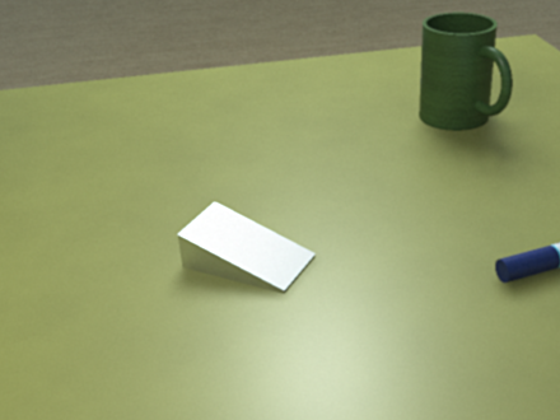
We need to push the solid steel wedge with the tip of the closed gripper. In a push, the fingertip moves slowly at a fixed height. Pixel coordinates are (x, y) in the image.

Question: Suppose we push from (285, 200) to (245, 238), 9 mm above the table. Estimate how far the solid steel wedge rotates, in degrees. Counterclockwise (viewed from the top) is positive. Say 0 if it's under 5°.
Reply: 0
